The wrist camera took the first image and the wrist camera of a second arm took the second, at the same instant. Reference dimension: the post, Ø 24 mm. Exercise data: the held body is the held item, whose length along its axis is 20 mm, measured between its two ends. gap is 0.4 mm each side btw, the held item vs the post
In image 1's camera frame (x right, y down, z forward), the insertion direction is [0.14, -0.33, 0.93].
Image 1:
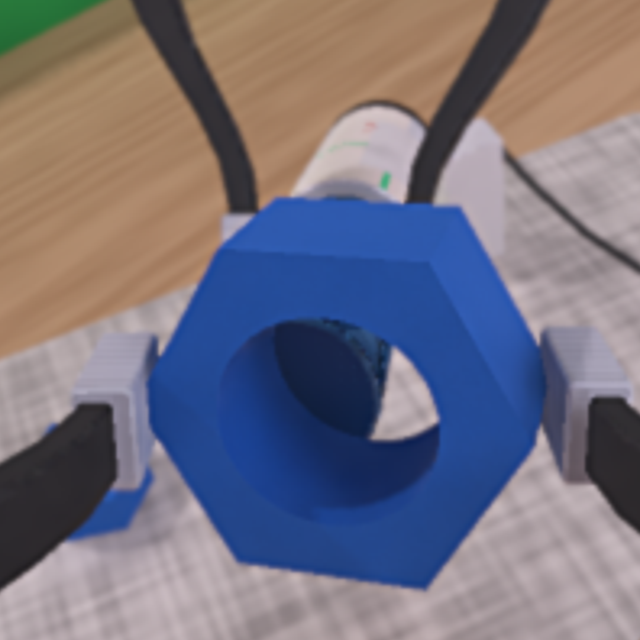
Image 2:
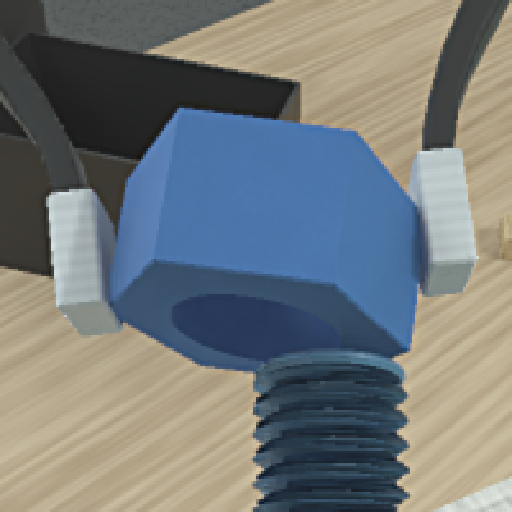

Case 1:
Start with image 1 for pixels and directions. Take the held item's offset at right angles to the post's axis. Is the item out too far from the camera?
No

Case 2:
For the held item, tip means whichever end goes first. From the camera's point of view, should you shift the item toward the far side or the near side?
The far side

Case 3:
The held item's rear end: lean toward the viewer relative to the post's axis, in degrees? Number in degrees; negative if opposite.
-4

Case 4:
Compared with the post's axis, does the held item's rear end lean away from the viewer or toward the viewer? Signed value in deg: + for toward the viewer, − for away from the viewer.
-4

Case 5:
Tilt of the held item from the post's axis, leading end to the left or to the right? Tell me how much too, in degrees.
Right, 8 degrees

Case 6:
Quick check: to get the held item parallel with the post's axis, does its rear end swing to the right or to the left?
Right
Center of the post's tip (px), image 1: (291, 399)
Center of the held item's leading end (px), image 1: (368, 350)
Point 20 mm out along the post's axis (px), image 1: (263, 473)
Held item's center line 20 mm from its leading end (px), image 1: (325, 423)
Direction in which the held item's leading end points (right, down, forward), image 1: [0.28, -0.34, 0.90]
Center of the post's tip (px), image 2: (330, 372)
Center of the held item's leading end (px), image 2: (256, 332)
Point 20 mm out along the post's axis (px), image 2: (329, 246)
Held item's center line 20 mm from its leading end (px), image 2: (276, 202)
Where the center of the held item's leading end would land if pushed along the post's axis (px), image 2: (256, 354)
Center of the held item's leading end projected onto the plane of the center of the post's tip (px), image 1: (371, 340)
